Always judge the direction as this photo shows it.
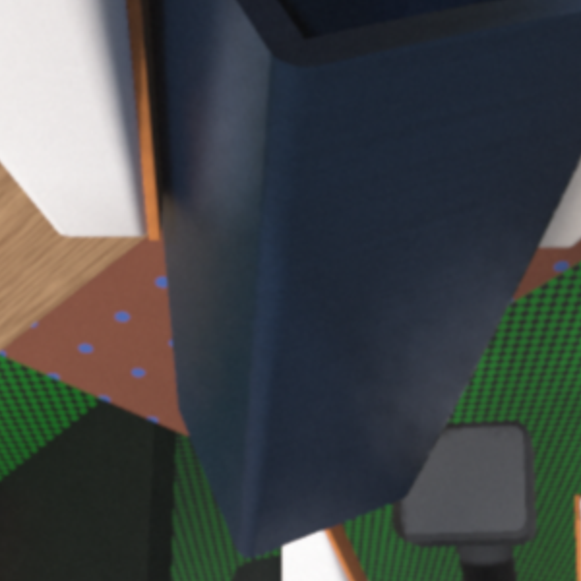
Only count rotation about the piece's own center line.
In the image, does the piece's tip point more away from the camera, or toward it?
Away
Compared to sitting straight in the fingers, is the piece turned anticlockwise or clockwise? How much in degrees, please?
Anticlockwise, 22.0°
